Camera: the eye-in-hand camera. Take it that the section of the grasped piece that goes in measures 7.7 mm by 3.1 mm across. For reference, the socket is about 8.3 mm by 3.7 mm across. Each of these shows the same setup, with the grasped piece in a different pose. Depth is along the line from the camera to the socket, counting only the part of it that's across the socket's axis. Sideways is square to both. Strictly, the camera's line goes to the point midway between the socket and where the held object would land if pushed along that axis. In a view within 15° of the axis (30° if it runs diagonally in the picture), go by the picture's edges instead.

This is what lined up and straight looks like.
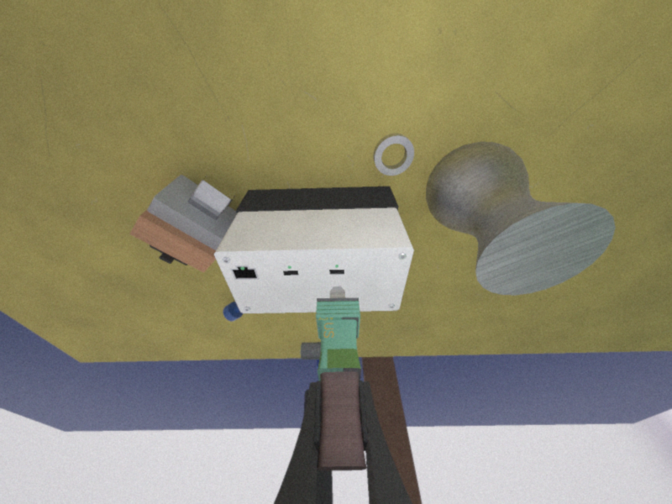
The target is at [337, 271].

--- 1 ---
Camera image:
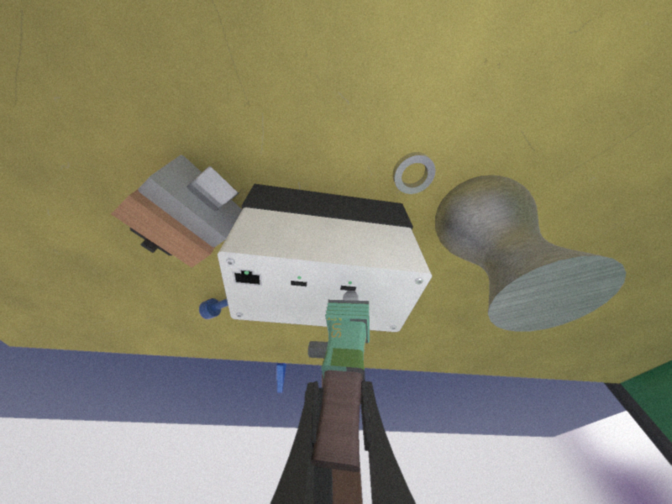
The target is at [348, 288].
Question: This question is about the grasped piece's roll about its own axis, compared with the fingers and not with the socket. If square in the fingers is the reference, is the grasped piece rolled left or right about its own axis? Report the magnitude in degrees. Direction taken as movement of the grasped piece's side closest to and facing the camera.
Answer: left, 4 deg
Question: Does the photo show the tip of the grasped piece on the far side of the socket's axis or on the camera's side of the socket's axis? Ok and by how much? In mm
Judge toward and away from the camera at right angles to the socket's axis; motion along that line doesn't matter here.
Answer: far side, 2 mm
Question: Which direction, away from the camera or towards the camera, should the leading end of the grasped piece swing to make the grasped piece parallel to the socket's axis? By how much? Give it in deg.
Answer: towards, 5 deg
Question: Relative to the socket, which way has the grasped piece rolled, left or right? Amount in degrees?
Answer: left, 15 deg
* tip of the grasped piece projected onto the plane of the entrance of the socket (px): [351, 291]
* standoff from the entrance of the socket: 0 mm

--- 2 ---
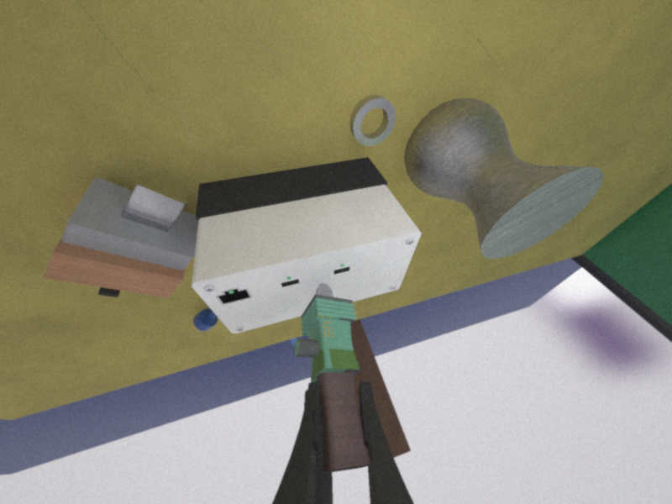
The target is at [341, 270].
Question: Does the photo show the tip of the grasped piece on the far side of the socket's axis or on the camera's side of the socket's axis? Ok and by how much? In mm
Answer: far side, 5 mm
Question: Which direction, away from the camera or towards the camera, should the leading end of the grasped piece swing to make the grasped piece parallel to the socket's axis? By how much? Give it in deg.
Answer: towards, 8 deg
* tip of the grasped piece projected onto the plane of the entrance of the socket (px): [322, 283]
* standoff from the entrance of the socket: 1 mm

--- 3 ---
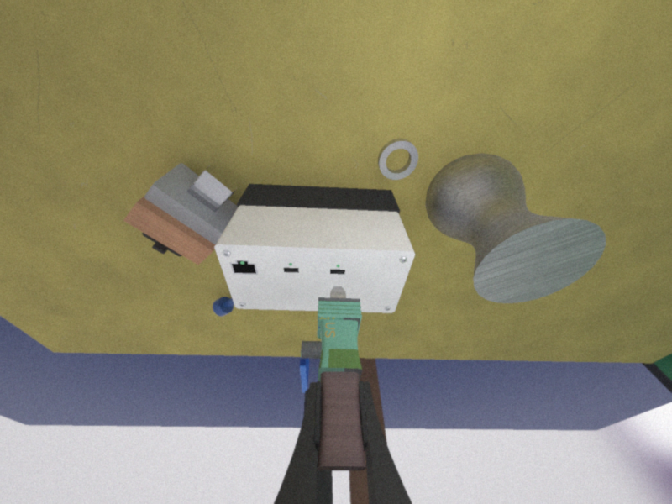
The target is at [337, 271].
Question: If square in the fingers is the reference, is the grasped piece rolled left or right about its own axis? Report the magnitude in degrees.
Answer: right, 4 deg
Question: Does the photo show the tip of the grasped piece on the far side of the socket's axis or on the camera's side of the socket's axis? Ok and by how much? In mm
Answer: 0 mm
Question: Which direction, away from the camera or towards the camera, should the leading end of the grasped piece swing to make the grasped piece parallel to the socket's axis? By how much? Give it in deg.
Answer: 0 deg
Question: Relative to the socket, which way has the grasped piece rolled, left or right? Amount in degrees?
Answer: 0 deg
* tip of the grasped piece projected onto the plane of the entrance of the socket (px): [337, 271]
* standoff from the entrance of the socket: 11 mm

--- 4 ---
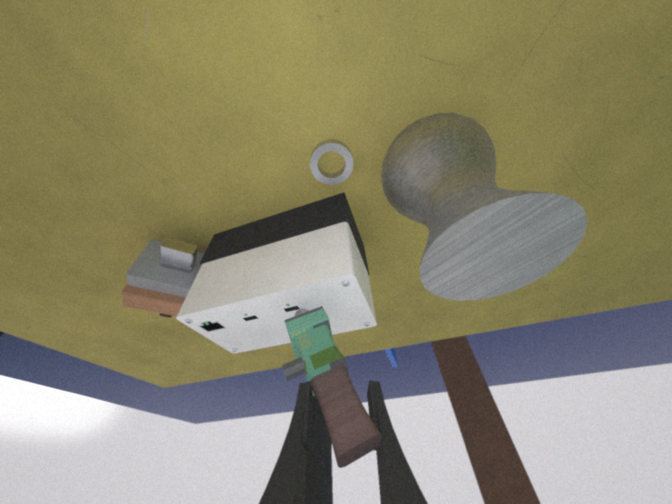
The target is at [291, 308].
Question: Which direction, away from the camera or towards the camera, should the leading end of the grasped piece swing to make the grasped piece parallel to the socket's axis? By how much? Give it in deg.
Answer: towards, 24 deg
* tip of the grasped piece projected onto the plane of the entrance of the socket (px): [300, 308]
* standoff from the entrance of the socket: 1 mm

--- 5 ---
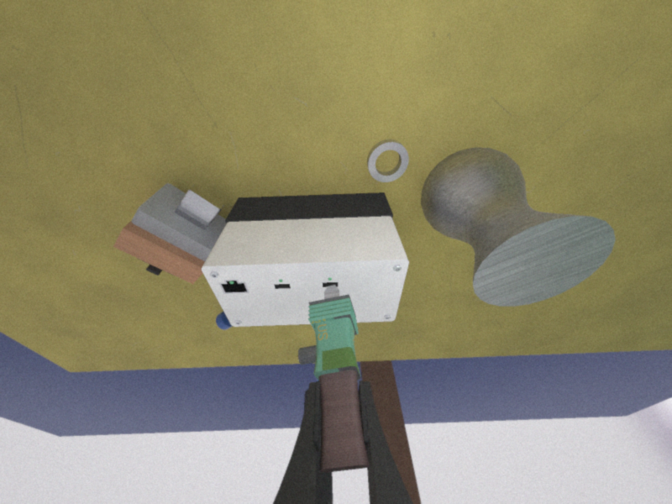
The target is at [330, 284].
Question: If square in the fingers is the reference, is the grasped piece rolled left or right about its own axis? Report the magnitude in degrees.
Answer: left, 12 deg
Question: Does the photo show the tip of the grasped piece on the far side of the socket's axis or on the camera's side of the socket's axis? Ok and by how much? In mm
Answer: camera's side, 3 mm
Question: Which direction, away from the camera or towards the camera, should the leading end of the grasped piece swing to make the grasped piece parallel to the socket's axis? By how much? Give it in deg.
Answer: away, 1 deg
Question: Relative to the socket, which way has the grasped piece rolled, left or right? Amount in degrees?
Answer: left, 12 deg
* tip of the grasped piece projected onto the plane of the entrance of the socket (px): [331, 281]
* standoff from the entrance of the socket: 4 mm

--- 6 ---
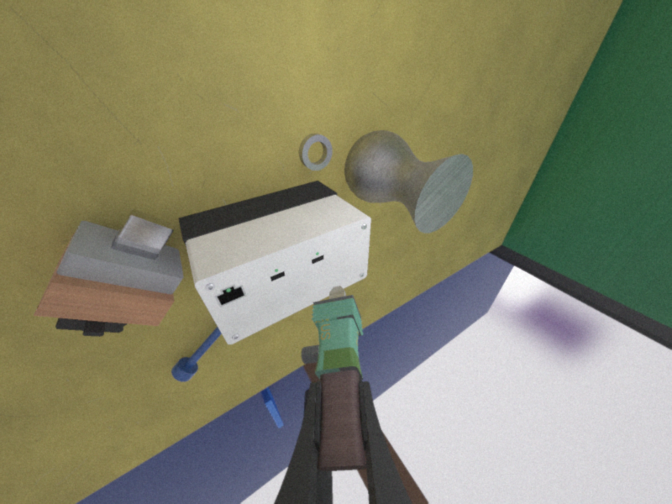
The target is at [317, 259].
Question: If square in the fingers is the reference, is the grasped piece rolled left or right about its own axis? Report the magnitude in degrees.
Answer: left, 15 deg
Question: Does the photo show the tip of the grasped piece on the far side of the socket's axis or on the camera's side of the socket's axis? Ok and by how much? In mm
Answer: camera's side, 3 mm
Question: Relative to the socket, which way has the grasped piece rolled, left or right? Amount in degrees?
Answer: left, 15 deg
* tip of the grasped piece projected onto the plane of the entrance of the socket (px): [313, 259]
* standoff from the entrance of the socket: 27 mm

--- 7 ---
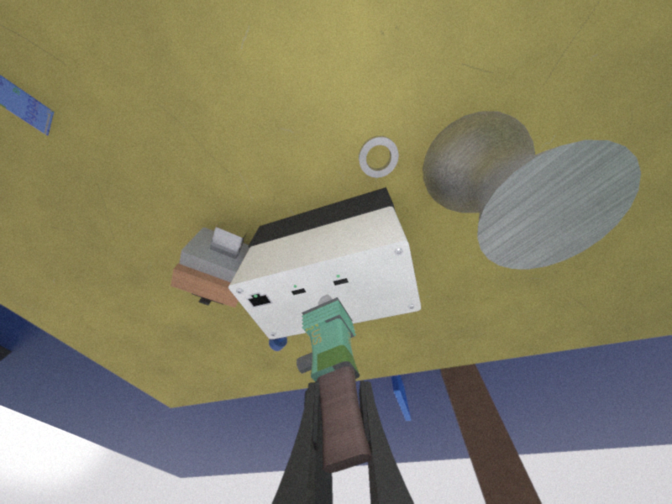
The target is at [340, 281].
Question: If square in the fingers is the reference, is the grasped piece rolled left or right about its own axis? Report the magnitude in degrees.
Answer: left, 23 deg
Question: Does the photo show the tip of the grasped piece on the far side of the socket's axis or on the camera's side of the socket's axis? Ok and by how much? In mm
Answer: far side, 3 mm
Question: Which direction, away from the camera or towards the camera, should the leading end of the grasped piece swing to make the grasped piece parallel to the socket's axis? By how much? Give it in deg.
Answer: towards, 3 deg
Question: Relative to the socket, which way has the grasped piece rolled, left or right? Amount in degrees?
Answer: left, 6 deg
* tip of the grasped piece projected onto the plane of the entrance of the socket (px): [325, 284]
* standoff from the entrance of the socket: 9 mm
